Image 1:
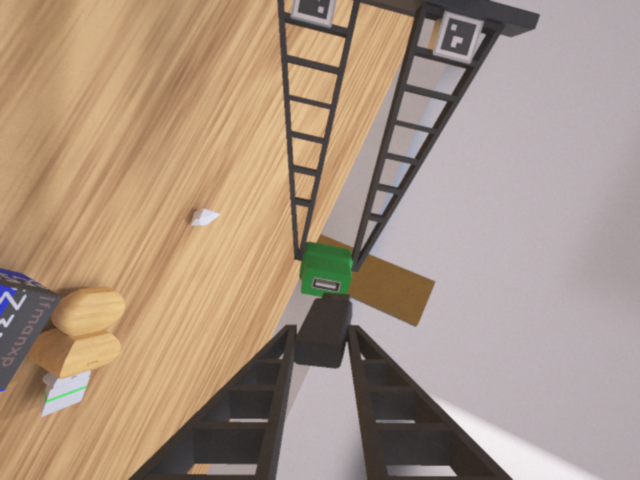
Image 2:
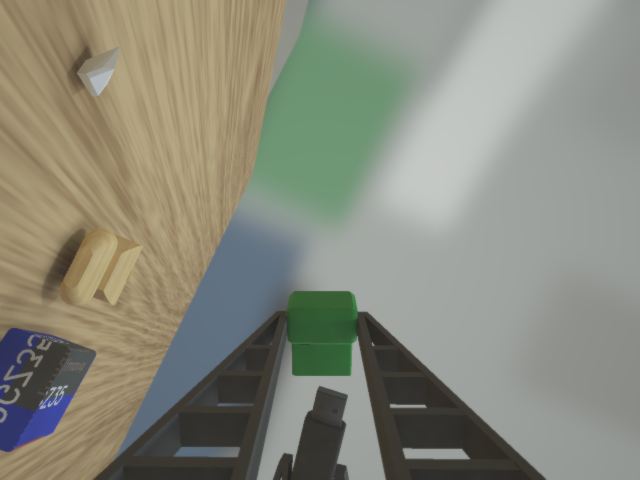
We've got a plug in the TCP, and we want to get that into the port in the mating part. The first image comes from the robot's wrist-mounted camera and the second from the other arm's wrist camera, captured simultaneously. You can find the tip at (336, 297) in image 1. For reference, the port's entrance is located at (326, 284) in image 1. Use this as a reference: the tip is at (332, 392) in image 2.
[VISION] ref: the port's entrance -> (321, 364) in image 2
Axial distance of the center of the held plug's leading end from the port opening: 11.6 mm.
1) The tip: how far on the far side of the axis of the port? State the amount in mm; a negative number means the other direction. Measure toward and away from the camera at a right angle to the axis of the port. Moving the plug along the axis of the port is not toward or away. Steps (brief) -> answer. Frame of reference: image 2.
Image 2: tip at (332, 392), port at (321, 364)
Image 1: tip at (336, 297), port at (326, 284)
Let g be the gap along the axis, d the offset away from image 2's camera, and s the offset to the right in image 2
s ≈ 4.3 mm
In image 2 it looks 10.3 mm out along the axis: 0.83 g - 0.56 d + 0.01 s = 10.3
In image 1 it looks 5.8 mm out along the axis: 0.52 g + 0.83 d + 0.2 s = 5.8
Solving: g = 11.5 mm, d = -1.3 mm
Answer: -1.3

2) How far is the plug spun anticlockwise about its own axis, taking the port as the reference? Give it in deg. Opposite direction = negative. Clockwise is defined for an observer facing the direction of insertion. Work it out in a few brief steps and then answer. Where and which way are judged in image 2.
Across its tip, its midline runs from (317, 387) to (347, 397)
Matched to the port, that would run from (317, 389) to (347, 395)
So it's rolled about 13° anticlockwise
Answer: +13

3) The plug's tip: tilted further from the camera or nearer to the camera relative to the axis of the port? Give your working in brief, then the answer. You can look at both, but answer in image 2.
Tip at (332, 392)
30 mm back along its center line: (315, 461)
If it were straight, that would be at (331, 454)
The difference has a component of 9.2 px nearer to the camera
At about 2.04 px/mm, that's 9.2 / 2.04 = 4.5 mm
Its back end leans asin(4.5 / 30) = 9° that way, so its tip points further from the camera
Answer: Further
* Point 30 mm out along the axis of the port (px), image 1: (327, 324)
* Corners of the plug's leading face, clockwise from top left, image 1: (323, 291), (350, 294), (350, 303), (323, 301)
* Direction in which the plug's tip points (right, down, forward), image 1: [0.17, -0.23, 0.96]
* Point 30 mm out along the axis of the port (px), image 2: (321, 429)
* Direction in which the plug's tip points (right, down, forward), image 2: [0.22, -0.97, -0.13]
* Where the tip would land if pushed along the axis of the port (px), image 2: (333, 366)
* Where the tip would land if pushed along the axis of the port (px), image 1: (335, 284)
